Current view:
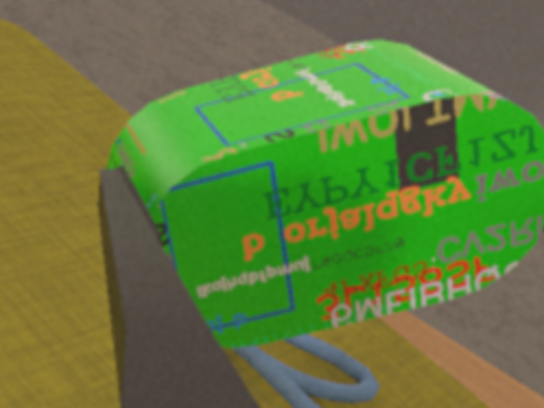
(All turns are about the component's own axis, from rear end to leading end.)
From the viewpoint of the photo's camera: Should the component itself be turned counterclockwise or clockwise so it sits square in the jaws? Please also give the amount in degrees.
15 degrees clockwise

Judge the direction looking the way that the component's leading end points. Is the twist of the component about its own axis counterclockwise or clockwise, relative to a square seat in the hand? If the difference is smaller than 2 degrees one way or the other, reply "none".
counterclockwise
